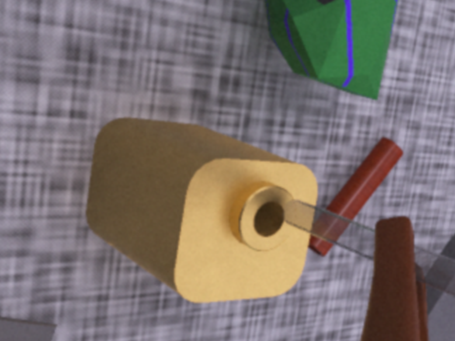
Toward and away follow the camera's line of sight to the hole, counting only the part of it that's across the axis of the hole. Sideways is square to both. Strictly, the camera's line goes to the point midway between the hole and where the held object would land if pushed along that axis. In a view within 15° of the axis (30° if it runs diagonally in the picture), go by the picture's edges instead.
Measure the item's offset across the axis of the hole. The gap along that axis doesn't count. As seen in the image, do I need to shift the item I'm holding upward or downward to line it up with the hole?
downward
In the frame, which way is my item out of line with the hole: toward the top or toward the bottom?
top
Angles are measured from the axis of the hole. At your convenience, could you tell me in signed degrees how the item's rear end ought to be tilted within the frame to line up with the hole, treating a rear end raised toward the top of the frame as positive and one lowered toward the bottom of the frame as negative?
-2°
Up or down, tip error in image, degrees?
Down 2°
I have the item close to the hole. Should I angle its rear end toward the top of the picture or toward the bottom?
Bottom
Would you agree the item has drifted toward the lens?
No
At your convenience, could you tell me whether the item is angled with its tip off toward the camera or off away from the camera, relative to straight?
Away
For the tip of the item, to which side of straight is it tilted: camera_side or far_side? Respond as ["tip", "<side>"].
["tip", "far_side"]
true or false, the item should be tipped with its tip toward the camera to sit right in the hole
true
